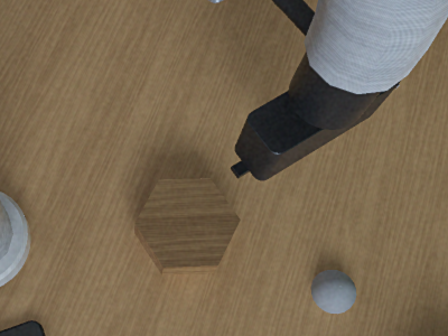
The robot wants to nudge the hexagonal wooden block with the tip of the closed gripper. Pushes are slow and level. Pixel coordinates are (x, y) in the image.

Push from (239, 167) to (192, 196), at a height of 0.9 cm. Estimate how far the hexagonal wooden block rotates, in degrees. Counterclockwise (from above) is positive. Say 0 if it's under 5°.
13

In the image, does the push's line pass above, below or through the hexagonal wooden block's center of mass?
Above it

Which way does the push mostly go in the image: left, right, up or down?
left
